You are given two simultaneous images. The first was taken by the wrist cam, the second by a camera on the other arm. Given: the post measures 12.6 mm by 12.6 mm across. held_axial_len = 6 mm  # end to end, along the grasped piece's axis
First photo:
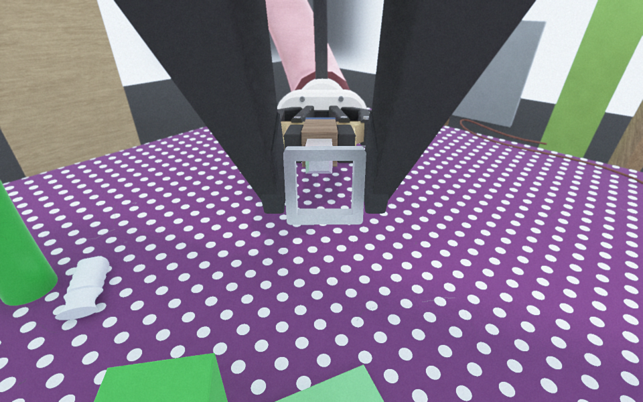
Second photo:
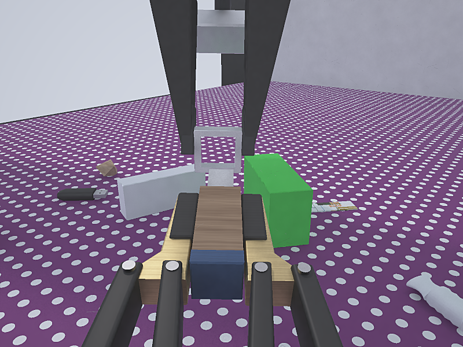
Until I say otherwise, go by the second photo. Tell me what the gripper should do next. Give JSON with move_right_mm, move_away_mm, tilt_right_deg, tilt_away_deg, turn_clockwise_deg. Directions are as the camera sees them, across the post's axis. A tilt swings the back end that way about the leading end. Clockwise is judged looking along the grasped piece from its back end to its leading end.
{"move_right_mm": 2.6, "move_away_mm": -0.4, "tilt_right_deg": 1, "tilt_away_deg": 0, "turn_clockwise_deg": 0}
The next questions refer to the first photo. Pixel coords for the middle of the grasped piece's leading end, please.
[324, 183]
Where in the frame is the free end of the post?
[318, 161]
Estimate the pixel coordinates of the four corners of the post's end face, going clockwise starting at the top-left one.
[308, 151], [328, 151], [328, 170], [309, 171]
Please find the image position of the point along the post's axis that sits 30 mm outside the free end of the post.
[317, 183]
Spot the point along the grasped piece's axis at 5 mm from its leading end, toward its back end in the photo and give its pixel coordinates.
[324, 188]
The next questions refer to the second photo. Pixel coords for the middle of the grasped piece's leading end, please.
[217, 152]
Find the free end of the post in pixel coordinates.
[221, 177]
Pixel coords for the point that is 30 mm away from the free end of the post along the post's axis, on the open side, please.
[222, 151]
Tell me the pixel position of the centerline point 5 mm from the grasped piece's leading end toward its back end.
[218, 148]
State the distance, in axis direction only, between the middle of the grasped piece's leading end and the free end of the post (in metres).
0.029 m
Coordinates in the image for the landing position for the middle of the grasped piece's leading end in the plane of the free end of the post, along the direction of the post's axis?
[216, 178]
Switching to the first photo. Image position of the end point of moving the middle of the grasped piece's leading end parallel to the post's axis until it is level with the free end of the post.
[324, 162]
